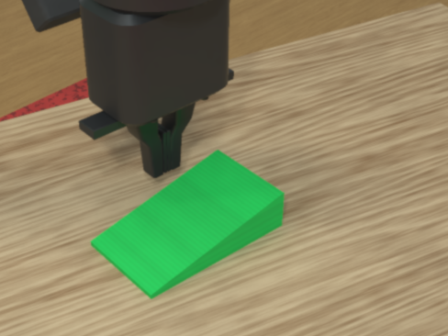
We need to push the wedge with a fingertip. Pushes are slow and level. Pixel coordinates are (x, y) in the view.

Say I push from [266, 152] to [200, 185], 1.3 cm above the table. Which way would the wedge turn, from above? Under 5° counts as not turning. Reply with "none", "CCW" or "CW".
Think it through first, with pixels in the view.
In the view, it goes mostly left.
The center of mass is at [203, 215]. Projected to the push's height, it's at [203, 207].
The push's line passes above the center of mass.
Pushing left, above the center of mass, turns it counterclockwise.
Answer: CCW
